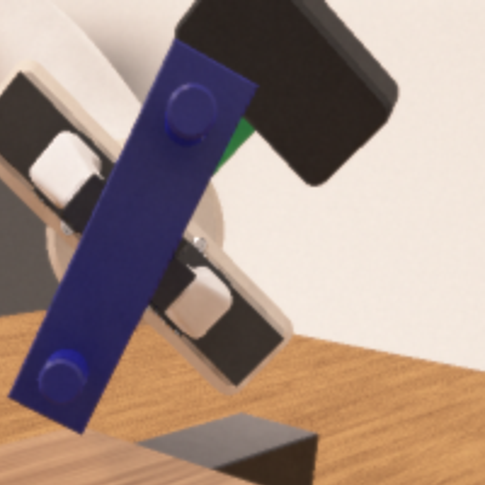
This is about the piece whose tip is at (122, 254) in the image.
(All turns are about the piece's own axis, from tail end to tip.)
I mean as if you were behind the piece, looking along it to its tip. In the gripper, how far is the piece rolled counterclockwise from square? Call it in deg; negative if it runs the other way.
-16
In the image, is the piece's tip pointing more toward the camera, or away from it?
Toward
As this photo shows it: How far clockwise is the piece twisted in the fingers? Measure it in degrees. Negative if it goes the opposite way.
-16
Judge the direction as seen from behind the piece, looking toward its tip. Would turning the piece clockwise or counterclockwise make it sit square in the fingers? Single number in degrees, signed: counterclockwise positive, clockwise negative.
16
